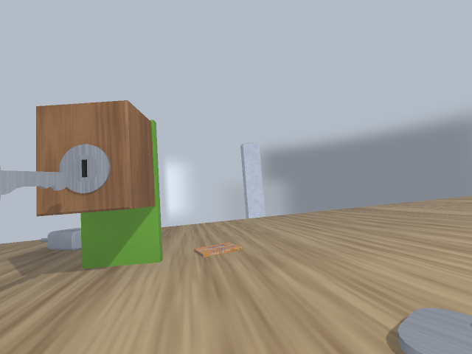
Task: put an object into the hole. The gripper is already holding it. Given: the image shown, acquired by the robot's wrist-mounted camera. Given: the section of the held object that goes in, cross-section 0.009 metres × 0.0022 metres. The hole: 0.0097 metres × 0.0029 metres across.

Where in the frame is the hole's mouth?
(84, 168)
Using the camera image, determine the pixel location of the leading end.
(66, 181)
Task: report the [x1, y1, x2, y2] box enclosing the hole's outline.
[81, 159, 87, 177]
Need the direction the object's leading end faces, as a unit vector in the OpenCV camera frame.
[0.00, 0.00, 1.00]
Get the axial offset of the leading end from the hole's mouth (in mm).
9.0 mm
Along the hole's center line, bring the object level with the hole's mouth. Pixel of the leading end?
(79, 182)
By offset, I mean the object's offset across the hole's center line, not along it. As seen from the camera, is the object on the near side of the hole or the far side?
far
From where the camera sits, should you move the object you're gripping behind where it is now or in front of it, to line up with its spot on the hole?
In front
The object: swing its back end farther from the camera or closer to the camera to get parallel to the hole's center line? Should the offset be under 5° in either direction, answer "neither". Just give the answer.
neither
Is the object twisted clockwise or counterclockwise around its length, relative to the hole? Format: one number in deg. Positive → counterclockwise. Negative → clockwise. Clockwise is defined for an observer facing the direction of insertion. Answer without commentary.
-4
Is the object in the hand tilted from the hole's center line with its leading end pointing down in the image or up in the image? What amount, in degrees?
Up, 5°
